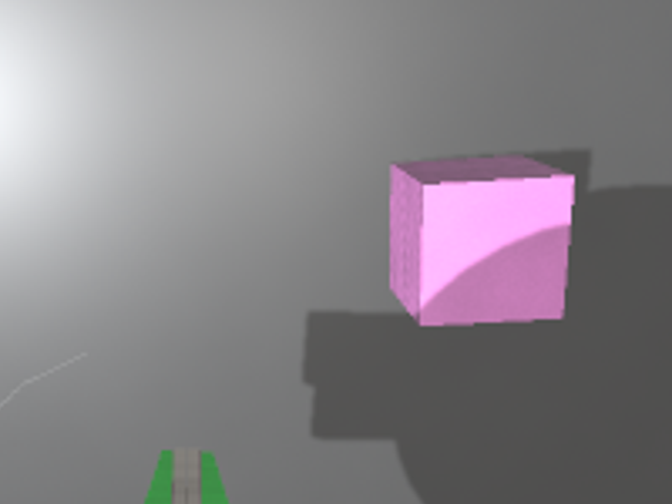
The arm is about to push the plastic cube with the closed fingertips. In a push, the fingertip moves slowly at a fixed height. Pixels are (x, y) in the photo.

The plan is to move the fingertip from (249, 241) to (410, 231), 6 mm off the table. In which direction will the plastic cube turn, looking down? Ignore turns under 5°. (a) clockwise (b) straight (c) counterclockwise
b
